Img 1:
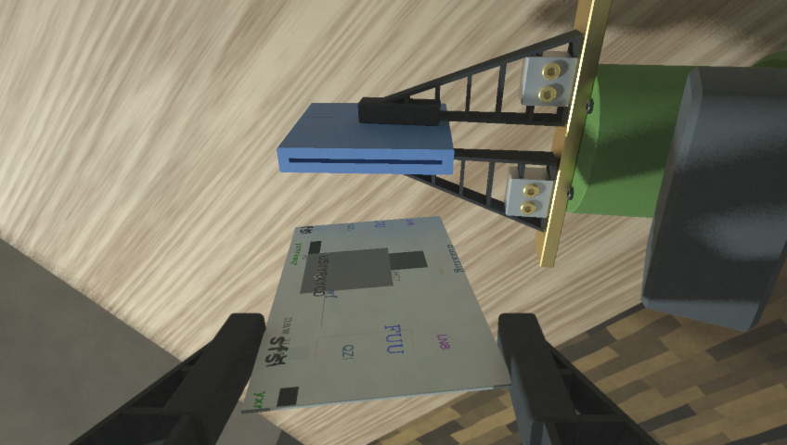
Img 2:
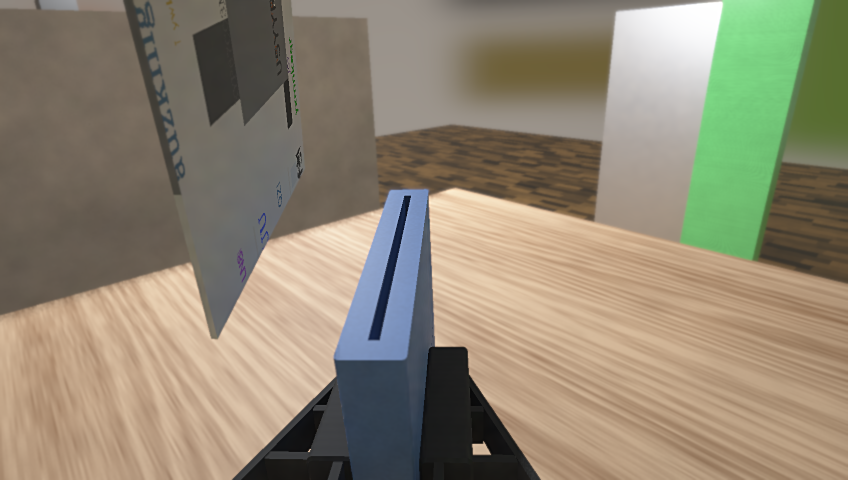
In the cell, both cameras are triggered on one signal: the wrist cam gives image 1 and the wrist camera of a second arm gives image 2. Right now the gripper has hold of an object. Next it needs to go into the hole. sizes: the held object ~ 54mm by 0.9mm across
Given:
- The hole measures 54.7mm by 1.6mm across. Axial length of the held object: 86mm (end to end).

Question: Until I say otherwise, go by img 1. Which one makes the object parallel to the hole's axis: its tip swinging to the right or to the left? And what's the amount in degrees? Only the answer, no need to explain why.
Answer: right, 6°
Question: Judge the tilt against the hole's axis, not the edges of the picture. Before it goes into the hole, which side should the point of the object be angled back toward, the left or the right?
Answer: It should be angled back toward the right.
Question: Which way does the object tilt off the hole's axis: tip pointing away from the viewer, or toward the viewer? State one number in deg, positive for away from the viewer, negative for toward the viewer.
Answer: 8
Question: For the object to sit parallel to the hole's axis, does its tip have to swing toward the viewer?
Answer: yes
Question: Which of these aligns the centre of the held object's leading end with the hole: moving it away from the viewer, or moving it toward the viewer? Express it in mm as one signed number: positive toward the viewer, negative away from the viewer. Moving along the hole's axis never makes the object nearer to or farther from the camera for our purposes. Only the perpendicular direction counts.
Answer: 22.0
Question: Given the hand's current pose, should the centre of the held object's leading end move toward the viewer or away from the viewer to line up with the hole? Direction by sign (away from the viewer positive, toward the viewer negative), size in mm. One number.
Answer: -22.0
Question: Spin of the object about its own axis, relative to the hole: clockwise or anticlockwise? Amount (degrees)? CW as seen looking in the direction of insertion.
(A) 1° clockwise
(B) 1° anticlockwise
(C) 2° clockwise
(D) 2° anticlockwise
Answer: D
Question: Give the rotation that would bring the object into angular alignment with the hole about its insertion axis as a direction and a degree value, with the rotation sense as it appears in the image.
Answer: clockwise 2 deg
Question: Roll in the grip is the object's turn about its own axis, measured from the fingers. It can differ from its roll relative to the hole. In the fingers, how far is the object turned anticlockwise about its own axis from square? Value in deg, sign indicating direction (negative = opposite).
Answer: 0
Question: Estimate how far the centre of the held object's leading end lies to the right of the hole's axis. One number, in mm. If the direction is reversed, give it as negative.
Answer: 6.2
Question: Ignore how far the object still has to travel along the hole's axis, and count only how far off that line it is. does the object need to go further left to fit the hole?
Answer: yes
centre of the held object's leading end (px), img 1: (368, 222)
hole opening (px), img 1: (364, 161)
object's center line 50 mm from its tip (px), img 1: (373, 297)
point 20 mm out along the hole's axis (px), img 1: (358, 186)
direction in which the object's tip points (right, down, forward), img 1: [-0.08, -0.41, 0.91]
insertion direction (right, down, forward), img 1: [0.05, -0.51, 0.86]
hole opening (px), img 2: (395, 247)
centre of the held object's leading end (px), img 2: (270, 232)
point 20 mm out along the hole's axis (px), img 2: (387, 141)
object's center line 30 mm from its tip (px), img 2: (246, 64)
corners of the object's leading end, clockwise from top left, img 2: (299, 171), (303, 171), (221, 333), (215, 332)
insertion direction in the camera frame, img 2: [0.04, 0.90, 0.44]
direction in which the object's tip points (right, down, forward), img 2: [-0.06, 0.83, 0.56]
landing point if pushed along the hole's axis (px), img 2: (274, 251)
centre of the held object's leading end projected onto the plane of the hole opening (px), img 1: (369, 217)
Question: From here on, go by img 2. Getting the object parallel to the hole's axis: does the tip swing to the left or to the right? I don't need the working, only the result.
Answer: right
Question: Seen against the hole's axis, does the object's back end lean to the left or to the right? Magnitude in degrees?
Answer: right, 4°
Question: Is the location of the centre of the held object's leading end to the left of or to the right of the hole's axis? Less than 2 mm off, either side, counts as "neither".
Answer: left
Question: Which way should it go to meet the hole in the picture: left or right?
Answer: Right
